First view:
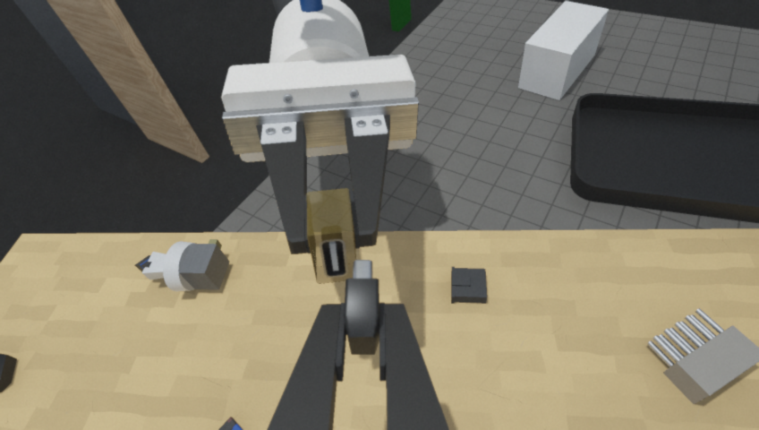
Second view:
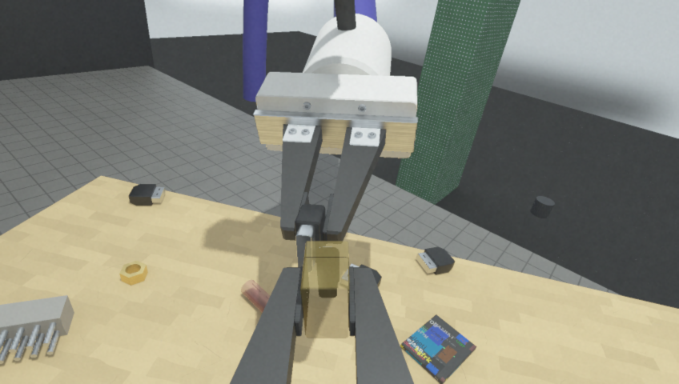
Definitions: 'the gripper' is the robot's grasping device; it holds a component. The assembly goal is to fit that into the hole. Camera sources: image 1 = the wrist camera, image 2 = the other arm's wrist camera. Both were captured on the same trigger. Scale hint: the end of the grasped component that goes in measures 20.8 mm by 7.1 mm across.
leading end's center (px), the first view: (363, 273)
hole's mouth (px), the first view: (334, 259)
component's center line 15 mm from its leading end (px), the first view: (363, 309)
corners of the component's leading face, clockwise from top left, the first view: (353, 259), (372, 259), (373, 286), (355, 286)
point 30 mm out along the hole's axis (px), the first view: (339, 327)
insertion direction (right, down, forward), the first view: [-0.14, -0.71, 0.69]
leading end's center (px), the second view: (304, 254)
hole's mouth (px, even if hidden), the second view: (328, 266)
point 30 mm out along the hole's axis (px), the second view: (329, 220)
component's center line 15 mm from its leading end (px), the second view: (311, 234)
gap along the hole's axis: 8.0 mm
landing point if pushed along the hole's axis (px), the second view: (302, 267)
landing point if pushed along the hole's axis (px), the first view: (361, 257)
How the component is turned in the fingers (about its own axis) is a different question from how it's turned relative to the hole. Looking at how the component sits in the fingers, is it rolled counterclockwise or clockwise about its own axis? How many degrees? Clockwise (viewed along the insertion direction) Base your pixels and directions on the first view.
0 degrees
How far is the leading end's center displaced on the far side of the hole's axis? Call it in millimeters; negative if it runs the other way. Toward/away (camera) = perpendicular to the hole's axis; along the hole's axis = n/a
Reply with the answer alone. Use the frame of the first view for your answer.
+0.6
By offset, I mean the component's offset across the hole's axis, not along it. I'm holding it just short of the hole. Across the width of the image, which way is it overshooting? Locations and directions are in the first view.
To the right.
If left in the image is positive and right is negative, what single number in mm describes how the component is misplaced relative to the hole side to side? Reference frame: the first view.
-10.8 mm
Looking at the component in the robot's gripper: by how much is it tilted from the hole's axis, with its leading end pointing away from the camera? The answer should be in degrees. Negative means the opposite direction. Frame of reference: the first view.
-7
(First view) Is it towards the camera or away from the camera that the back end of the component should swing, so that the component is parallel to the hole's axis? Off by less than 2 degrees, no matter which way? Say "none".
towards
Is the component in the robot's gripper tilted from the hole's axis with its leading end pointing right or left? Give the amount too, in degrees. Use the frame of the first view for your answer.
7 degrees right
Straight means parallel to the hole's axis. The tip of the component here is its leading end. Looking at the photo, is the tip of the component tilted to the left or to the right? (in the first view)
To the right.
